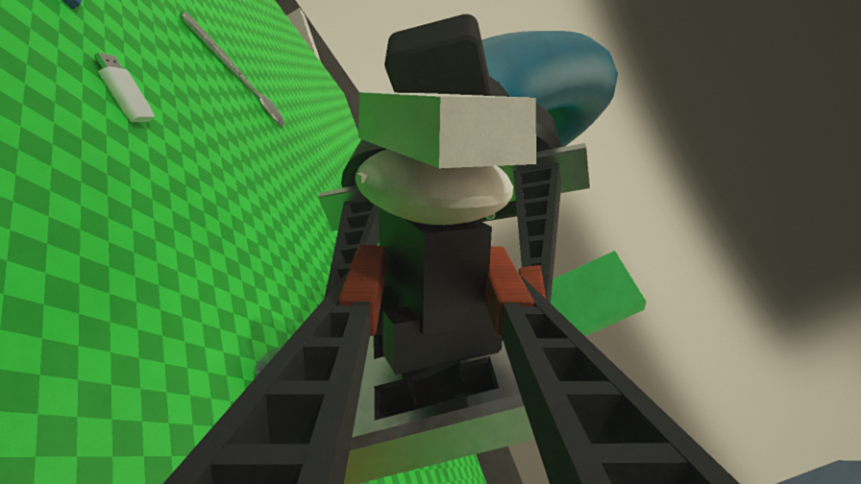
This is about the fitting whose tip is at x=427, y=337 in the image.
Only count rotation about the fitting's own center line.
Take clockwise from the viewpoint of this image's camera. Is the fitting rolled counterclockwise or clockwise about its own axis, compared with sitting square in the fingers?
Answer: counterclockwise
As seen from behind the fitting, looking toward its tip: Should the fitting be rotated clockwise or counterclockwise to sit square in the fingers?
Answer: clockwise
